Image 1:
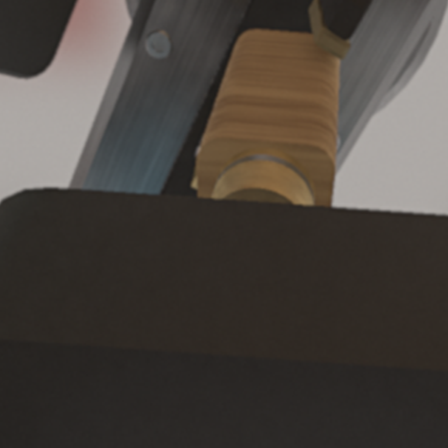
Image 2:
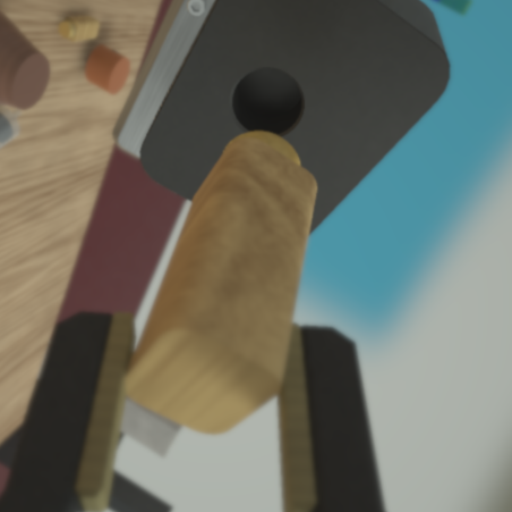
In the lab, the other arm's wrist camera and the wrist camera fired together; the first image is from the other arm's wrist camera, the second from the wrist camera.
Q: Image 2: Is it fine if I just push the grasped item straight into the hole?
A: No. Tilt the grasped item's tail end 3° to the right, pivoting on its leading end. Shift the grasped item 0.9 mm to the left and 1.2 mm away from the viewer. Then push it straight in.
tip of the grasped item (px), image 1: [258, 233]
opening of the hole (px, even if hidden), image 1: [259, 357]
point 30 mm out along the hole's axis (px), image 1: [279, 176]
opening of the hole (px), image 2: [266, 105]
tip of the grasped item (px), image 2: [260, 166]
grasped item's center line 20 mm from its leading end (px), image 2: [230, 271]
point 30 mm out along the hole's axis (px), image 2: [241, 226]
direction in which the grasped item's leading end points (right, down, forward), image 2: [0.21, -0.71, 0.67]
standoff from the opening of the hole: 18.9 mm
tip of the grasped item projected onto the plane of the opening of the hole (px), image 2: [273, 98]
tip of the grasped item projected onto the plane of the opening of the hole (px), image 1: [240, 359]

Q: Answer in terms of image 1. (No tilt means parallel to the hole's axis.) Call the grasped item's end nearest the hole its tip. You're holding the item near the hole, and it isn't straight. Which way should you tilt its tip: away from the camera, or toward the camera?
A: toward

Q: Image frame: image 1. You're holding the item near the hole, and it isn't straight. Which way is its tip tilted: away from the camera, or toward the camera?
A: away
